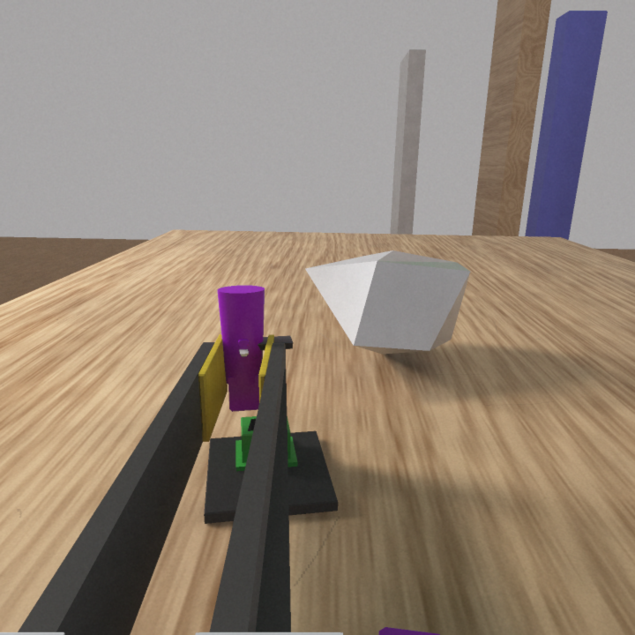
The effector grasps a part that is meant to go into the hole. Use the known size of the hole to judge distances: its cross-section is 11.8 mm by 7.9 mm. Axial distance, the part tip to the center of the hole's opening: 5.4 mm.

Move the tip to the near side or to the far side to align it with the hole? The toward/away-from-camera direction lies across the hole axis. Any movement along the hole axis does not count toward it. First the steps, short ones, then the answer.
Tip at (245, 406), hole at (265, 423)
Gap along the axis ≈ 5.4 mm
Pushed straight in, it lands at (245, 421)
Its miss has a component of 3.8 px to the far side
Scale that way ≈ 1.5 px/mm
Offset = 3.8 / 1.5 = 2.5 mm
Answer: Near side

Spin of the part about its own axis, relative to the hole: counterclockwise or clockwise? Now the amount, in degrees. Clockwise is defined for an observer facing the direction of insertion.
Counterclockwise, 1°

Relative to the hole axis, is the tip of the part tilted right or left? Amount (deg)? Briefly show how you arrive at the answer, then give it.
Tip at (245, 406)
30 mm back along its center line: (242, 320)
If it were straight, that would be at (242, 320)
The difference has a component of 0.1 px right
At about 3.22 px/mm, that's 0.1 / 3.22 = 0.0 mm
Its top leans asin(0.0 / 30) = 0° that way
Answer: 0°

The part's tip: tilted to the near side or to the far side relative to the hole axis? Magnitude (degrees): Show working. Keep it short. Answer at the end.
Tip at (245, 406)
30 mm back along its center line: (242, 320)
If it were straight, that would be at (242, 320)
The difference has a component of 0.1 px to the near side
At about 0.98 px/mm, that's 0.1 / 0.98 = 0.1 mm
Its top leans asin(0.1 / 30) = 0° that way
Answer: 0°

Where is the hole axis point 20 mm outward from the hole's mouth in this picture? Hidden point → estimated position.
(263, 368)

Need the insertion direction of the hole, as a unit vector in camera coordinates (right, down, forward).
[-0.02, 0.95, 0.31]

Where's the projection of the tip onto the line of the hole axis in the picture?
(264, 409)
